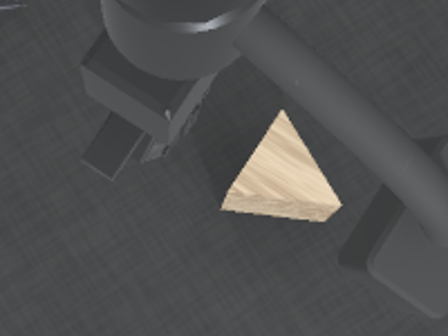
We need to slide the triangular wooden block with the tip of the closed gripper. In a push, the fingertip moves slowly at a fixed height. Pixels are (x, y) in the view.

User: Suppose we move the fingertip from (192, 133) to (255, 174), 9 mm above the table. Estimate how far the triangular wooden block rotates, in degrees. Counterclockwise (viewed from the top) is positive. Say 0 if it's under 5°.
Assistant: 0
